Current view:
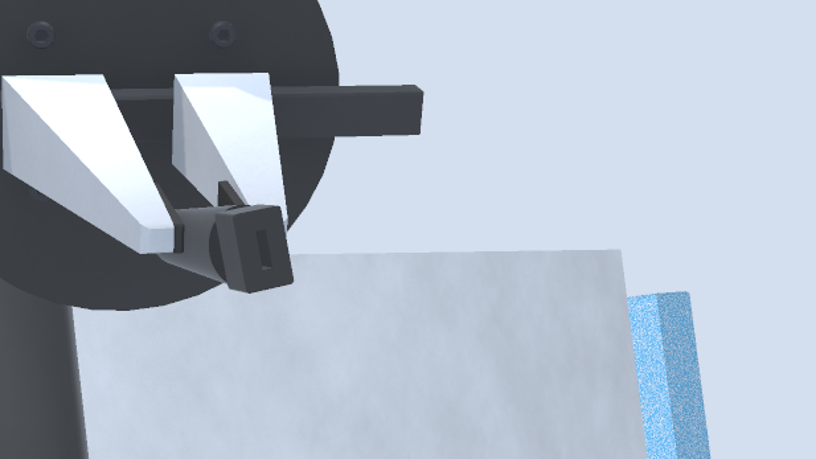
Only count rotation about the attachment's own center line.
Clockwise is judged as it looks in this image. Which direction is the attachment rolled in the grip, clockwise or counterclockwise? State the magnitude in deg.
Counterclockwise, 9°
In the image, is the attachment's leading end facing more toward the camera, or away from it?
Toward
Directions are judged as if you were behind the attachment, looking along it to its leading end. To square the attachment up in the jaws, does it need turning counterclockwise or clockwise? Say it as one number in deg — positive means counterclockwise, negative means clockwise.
9
